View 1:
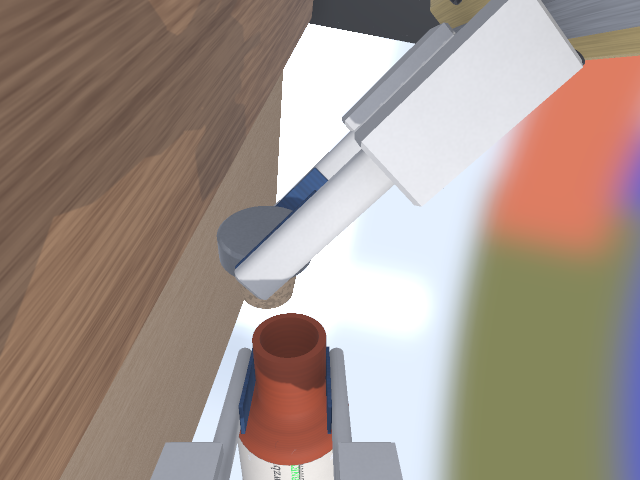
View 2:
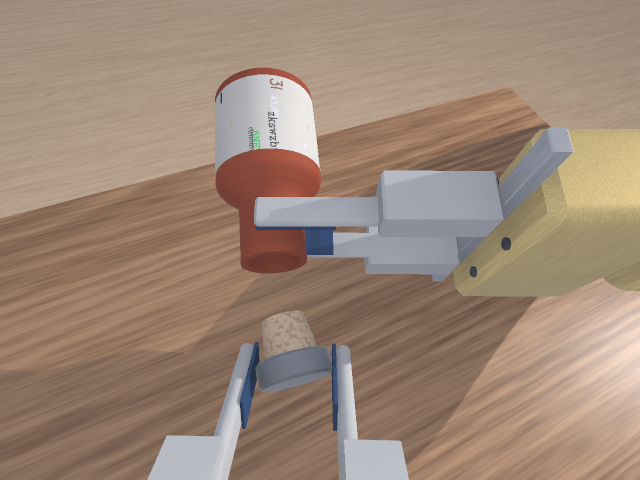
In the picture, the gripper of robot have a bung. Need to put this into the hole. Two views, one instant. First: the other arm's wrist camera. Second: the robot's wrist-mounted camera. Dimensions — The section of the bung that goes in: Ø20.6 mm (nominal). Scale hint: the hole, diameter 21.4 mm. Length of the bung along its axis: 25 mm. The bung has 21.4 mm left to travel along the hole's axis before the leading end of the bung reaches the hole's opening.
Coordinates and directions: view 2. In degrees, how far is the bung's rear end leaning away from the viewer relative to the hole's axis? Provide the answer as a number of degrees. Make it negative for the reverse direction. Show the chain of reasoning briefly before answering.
If it were straight, the bung would be seen about 79° from end-on
It's seen about 75° from end-on
Its rear end leans 79 - 75 = 4° toward the viewer, so its leading end points away from the viewer
So: -4

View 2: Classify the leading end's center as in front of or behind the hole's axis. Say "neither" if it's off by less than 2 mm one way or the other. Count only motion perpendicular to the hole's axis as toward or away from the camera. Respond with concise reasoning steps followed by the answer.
View 2: leading end at [283, 318], hole at [274, 263]
View 1: leading end at [267, 290], hole at [289, 336]
Let g be the gap along the axis, d the offset away from view 2's camera, and s the offset to the right in view 2
s ≈ 2.0 mm
In view 2 it looks 22.3 mm out along the axis: 0.94 g + 0.33 d = 22.3
In view 1 it looks -6.7 mm across the axis (right is positive): -0.99 d - 0.16 s = -6.7
Solving: g = 21.5 mm, d = 6.4 mm
So: behind
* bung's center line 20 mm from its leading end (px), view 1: [266, 242]
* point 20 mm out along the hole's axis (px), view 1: [287, 290]
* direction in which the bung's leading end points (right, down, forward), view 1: [-0.05, 0.80, 0.59]
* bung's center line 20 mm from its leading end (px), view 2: [294, 368]
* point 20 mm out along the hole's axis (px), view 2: [277, 311]
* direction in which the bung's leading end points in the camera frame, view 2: [-0.25, -0.87, 0.42]
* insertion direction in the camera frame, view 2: [-0.10, -0.92, 0.38]
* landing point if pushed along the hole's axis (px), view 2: [279, 267]
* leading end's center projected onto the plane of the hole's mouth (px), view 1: [270, 339]

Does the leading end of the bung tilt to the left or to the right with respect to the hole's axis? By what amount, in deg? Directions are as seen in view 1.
left, 2°

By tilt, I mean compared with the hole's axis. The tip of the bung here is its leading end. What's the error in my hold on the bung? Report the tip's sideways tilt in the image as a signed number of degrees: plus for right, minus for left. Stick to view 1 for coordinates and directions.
-2°
